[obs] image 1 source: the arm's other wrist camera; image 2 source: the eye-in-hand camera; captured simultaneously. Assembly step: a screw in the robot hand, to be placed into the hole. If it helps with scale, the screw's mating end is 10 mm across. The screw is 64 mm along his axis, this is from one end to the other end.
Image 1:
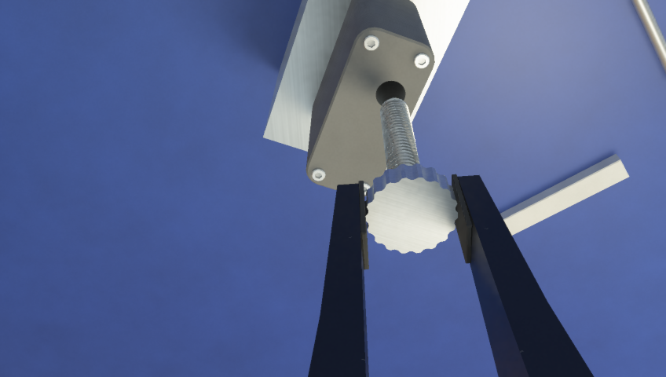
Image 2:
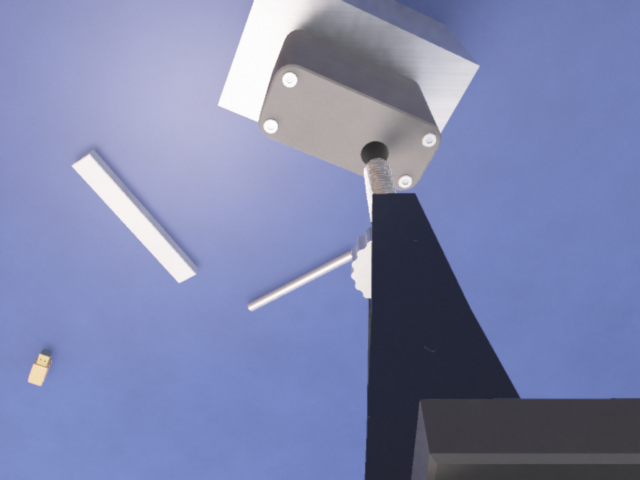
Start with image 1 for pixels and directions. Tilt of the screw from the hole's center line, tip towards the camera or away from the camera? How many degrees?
0 degrees
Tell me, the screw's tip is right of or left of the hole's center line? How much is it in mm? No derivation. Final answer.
0.3 mm right
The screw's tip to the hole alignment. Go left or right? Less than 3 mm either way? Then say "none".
none
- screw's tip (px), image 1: (394, 110)
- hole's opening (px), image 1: (390, 94)
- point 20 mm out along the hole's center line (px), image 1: (394, 118)
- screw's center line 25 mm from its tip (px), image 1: (399, 144)
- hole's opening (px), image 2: (374, 154)
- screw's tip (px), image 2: (377, 169)
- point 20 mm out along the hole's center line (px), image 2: (378, 176)
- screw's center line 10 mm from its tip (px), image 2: (379, 182)
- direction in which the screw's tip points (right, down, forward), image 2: [0.01, -0.54, 0.84]
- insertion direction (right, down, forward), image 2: [0.01, -0.54, 0.84]
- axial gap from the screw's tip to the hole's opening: 13.4 mm
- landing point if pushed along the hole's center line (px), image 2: (374, 154)
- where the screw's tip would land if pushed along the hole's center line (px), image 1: (391, 94)
